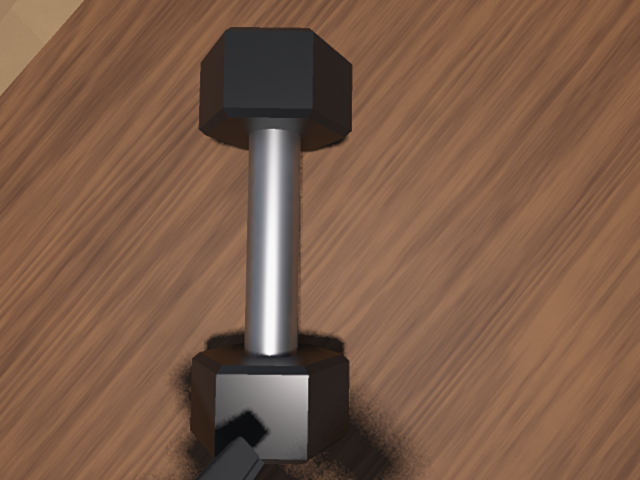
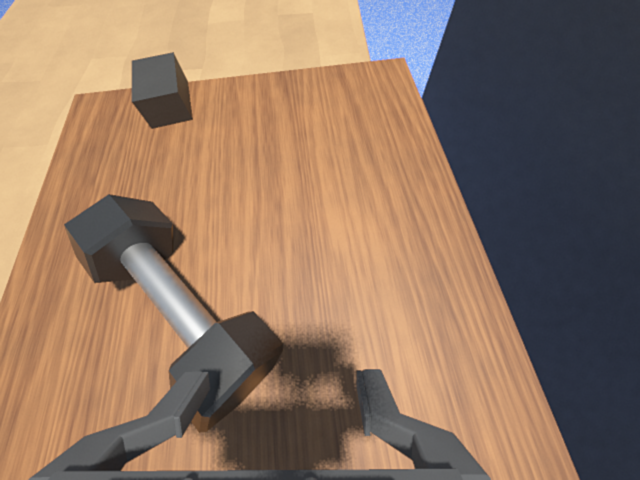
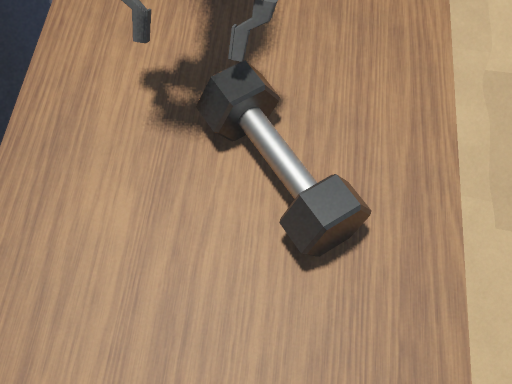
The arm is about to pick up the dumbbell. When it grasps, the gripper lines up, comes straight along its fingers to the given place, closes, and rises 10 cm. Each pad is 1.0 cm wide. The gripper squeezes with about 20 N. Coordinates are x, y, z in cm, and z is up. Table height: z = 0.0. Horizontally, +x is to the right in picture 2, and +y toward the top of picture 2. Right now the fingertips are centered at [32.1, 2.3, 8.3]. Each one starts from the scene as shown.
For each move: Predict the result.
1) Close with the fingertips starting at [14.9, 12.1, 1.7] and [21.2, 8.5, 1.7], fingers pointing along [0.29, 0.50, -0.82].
A finger hits the dumbbell on the way in.
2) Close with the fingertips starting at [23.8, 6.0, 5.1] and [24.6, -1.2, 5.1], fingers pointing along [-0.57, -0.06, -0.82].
It slips out of the fingers as they lift.
